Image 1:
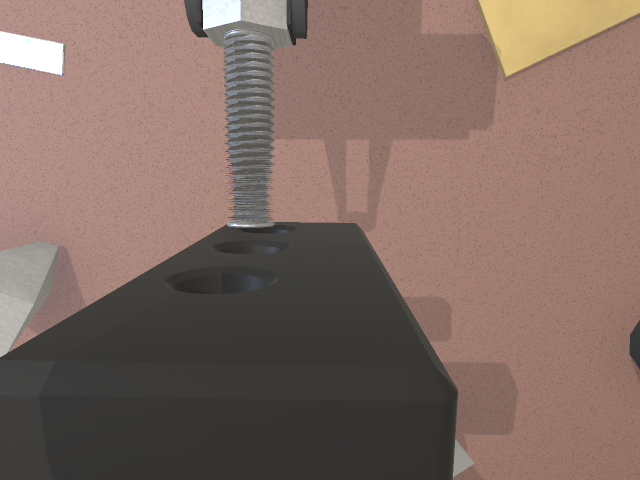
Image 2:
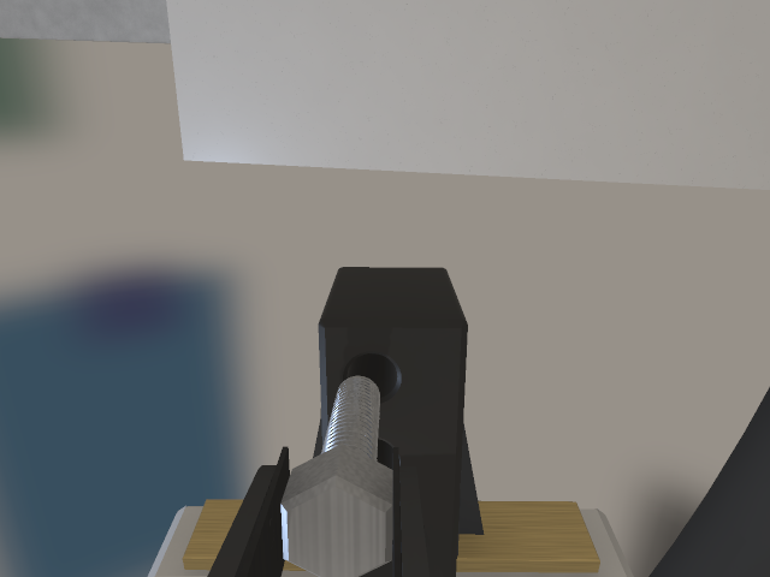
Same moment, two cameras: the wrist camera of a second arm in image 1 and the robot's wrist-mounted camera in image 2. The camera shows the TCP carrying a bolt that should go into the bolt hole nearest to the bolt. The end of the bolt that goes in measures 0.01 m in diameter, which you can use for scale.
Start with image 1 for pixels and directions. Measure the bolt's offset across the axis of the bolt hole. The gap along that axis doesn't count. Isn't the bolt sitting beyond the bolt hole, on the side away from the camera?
No
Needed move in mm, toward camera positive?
-3 mm
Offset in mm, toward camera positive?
3 mm
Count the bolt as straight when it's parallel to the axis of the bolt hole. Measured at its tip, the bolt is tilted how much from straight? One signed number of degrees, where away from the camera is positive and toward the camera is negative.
-3°
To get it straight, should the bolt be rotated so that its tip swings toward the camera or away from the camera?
Away from the camera
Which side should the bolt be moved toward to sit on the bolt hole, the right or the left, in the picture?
right
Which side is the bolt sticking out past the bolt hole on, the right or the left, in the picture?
left
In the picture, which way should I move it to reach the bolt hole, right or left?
right
